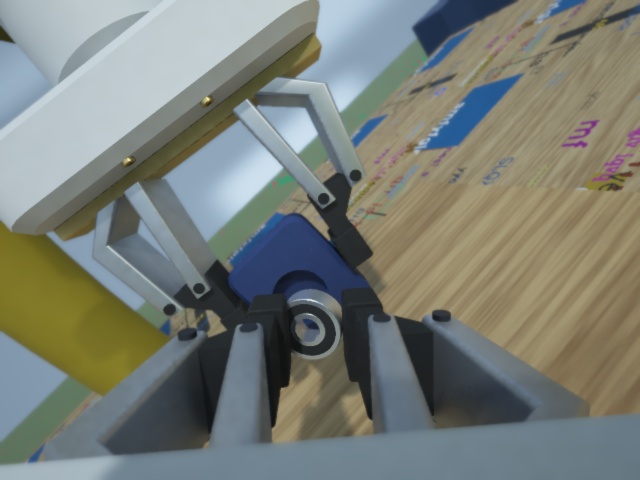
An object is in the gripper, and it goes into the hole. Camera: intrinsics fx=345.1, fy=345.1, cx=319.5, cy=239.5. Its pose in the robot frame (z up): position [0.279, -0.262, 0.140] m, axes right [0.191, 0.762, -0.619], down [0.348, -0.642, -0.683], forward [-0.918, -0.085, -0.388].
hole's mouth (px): (300, 297)
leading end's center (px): (313, 318)
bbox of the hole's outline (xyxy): [272, 270, 328, 323]
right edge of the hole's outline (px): (328, 297)
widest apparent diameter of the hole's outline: 56 px
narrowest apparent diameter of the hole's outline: 53 px
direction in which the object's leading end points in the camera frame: [0.23, -0.26, 0.94]
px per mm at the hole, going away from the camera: 2.2
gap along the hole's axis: 23 mm
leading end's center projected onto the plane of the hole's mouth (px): (312, 297)
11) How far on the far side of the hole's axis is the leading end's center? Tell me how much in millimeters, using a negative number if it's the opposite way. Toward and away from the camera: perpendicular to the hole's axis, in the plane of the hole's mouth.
0
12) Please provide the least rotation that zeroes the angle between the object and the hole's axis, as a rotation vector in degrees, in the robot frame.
[-4, 6, 15]
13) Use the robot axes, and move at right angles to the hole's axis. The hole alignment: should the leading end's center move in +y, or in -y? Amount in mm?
4 mm -y
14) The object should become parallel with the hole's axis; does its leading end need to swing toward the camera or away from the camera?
away
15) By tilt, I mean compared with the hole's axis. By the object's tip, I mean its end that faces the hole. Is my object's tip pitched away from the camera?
No.
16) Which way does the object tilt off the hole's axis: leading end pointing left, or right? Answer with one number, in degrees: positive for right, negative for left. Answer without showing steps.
16
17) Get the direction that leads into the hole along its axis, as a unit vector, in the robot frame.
[-0.97, 0.00, -0.24]
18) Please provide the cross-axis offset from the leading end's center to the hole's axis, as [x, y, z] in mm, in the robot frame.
[-0.7, -4.0, 3.0]
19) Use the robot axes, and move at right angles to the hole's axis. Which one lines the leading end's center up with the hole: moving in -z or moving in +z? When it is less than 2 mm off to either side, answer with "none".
+z
